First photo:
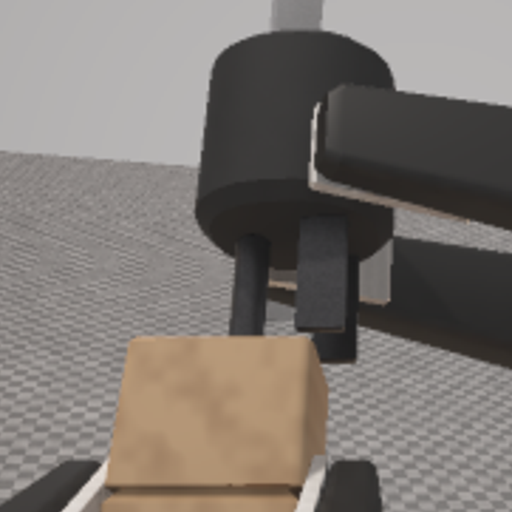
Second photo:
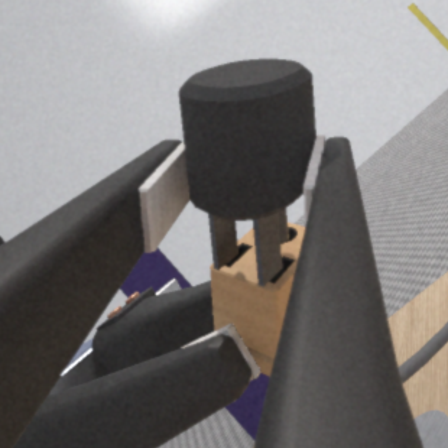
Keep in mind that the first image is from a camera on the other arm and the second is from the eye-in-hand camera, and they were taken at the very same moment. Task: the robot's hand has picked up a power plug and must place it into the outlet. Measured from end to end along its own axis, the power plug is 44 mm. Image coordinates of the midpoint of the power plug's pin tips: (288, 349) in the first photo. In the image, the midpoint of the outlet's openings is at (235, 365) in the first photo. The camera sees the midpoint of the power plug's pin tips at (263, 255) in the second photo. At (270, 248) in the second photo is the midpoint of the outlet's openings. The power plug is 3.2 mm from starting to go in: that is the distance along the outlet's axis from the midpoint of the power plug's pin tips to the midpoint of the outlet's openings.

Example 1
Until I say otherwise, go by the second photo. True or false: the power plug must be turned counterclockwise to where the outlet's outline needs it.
True
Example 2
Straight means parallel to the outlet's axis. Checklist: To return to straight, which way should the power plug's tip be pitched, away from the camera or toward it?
The tip should be pitched 2° away from the camera.
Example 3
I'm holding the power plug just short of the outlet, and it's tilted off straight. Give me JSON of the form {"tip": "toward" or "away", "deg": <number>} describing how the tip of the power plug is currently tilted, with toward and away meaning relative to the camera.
{"tip": "toward", "deg": 2}
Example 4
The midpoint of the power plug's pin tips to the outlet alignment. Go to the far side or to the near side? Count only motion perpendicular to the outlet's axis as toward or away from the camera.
far side
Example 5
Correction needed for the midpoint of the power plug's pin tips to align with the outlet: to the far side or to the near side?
far side
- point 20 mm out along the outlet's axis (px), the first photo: (250, 228)
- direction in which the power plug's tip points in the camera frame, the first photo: [0.01, 0.90, -0.45]
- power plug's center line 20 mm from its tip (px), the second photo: (256, 174)
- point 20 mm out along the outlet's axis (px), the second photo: (266, 173)
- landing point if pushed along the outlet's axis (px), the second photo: (263, 268)
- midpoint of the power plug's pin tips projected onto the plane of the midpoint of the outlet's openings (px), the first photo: (287, 372)
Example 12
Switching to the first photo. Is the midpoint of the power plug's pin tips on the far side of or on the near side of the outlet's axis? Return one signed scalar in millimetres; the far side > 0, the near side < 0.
1
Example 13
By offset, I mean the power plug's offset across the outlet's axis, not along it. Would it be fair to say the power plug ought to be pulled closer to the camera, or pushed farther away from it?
pulled
